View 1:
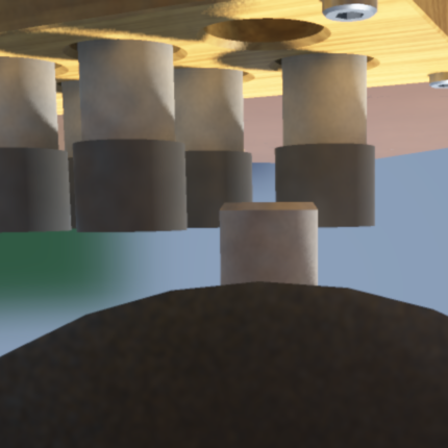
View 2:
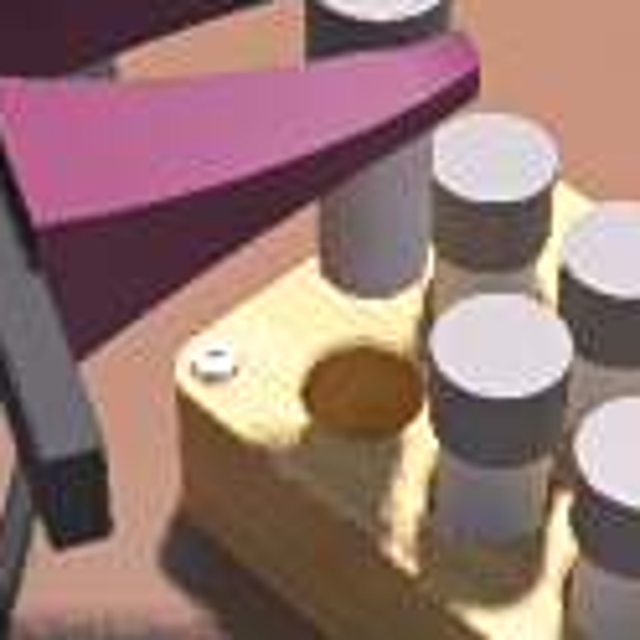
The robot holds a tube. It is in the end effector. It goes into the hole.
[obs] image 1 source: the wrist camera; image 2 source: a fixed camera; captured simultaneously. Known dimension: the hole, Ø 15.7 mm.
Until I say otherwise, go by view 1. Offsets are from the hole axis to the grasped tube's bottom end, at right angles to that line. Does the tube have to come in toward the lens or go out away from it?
in

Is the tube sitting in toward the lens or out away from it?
out
